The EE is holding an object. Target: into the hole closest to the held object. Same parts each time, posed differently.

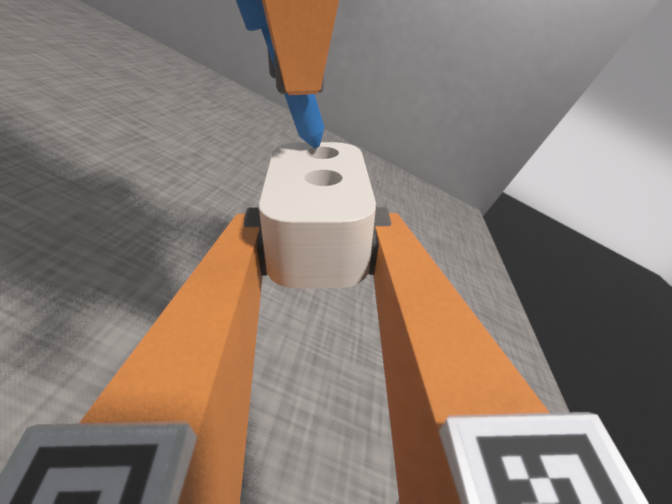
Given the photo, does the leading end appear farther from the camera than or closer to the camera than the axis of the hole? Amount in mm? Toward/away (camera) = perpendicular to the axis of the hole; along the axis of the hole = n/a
Farther, 3.5 mm
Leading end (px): (316, 146)
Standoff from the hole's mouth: 0.5 mm

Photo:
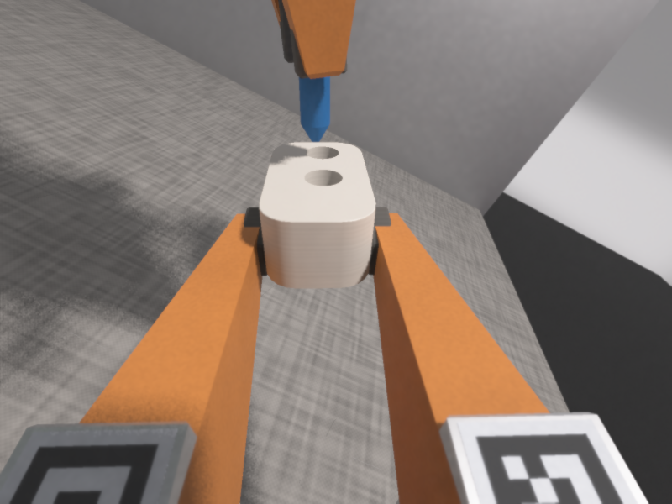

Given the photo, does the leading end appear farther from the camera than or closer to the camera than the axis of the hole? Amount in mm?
Closer, 3.3 mm
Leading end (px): (315, 141)
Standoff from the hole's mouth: 4.3 mm

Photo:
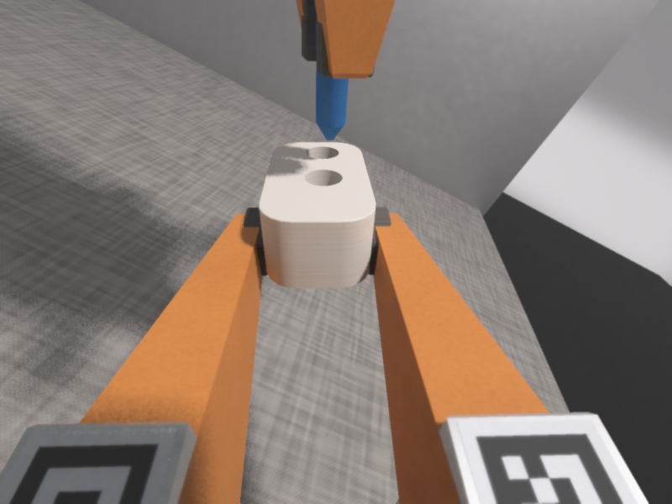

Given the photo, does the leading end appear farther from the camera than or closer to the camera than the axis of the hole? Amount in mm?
Closer, 4.4 mm
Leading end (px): (330, 138)
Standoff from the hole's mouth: 5.4 mm

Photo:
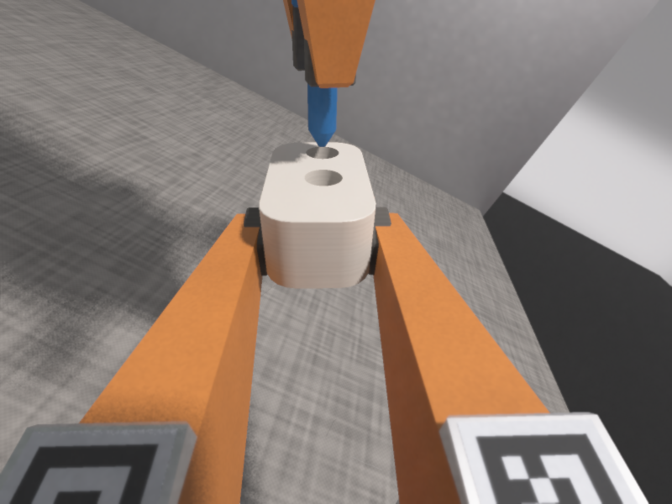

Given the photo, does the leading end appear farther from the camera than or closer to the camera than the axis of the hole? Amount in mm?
Farther, 0.2 mm
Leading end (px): (322, 145)
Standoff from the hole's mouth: 1.9 mm

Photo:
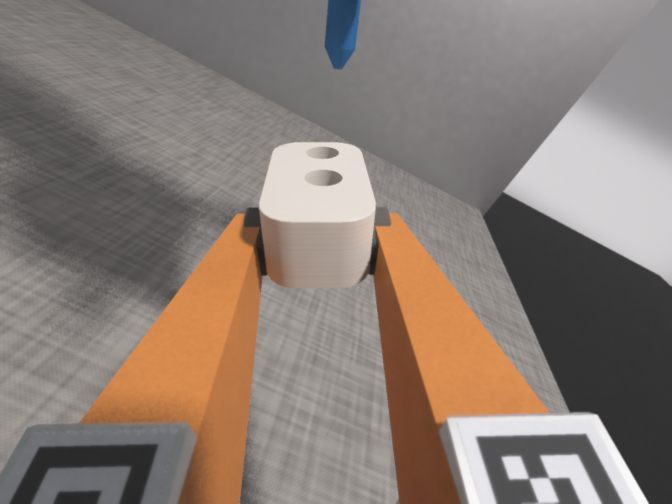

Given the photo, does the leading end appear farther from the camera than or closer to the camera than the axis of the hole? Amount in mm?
Farther, 3.0 mm
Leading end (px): (337, 68)
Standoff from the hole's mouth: 20.3 mm

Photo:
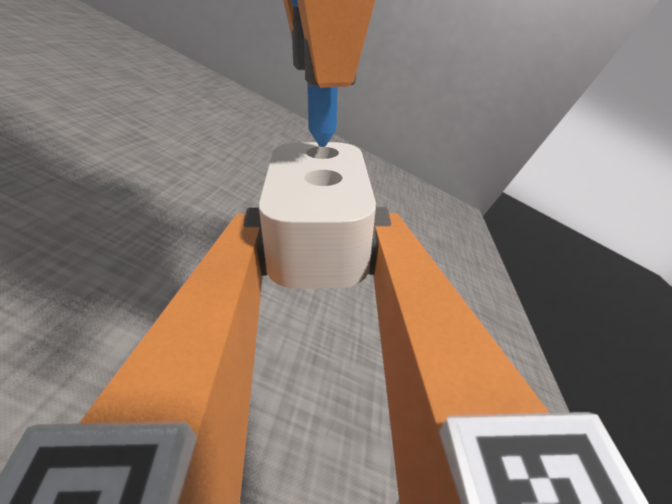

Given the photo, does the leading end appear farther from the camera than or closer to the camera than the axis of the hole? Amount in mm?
0.0 mm
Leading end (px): (322, 145)
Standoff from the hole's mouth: 2.0 mm
